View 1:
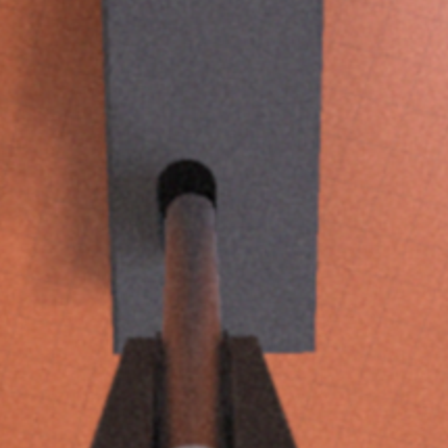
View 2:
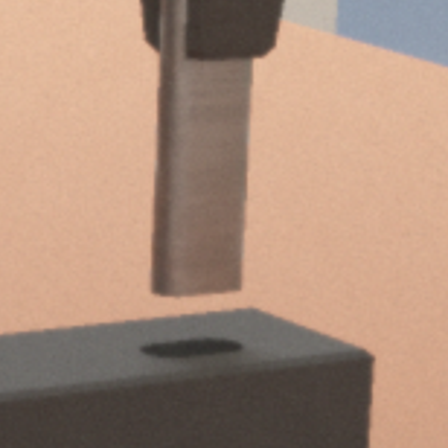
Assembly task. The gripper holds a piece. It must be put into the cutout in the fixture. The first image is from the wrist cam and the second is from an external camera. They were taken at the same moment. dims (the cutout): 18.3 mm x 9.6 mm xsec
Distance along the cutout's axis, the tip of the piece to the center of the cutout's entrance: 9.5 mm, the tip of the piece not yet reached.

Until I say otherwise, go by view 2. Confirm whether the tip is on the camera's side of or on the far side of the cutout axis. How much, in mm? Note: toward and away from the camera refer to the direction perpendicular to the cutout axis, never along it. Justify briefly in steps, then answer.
View 2: tip at (196, 289), cutout at (191, 347)
View 1: tip at (191, 242), cutout at (186, 211)
Let g be the gap along the axis, d the offset away from view 2's camera, and s the offset to the right in view 2
s ≈ 0.3 mm
In view 2 it looks 9.5 mm out along the axis: 0.97 g + 0.25 d = 9.5
In view 1 it looks 0.6 mm across the axis (right is positive): 0.84 d - 0.55 s = 0.6
Solving: g = 9.6 mm, d = 0.9 mm
=> 0.9 mm to the far side
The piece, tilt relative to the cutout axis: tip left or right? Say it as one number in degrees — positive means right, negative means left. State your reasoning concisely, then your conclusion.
Tip at (196, 289)
30 mm back along its center line: (204, 106)
If it were straight, that would be at (204, 106)
The difference has a component of 0.1 px right
At about 6.36 px/mm, that's 0.1 / 6.36 = 0.0 mm
Its back end leans asin(0.0 / 30) = 0° that way
=> 0
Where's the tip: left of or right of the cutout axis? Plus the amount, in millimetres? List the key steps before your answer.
Tip at (196, 289), cutout at (191, 347)
Gap along the axis ≈ 9.5 mm
Pushed straight in, it lands at (193, 346)
Its miss has a component of 1.7 px right
Scale that way ≈ 6.19 px/mm
Offset = 1.7 / 6.19 = 0.3 mm
=> 0.3 mm right
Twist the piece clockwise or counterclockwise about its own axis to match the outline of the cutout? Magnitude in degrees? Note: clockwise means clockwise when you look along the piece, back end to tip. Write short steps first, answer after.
Across its tip, its midline runs from (153, 294) to (237, 285)
Matched to the cutout, that would run from (153, 294) to (237, 285)
So it's rolled about 0°
=> 0 degrees
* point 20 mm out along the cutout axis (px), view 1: (187, 269)
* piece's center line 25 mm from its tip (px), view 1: (191, 323)
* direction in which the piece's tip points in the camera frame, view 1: [0.00, -0.35, 0.94]
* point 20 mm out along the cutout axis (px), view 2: (197, 227)
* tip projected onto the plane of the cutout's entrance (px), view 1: (190, 215)
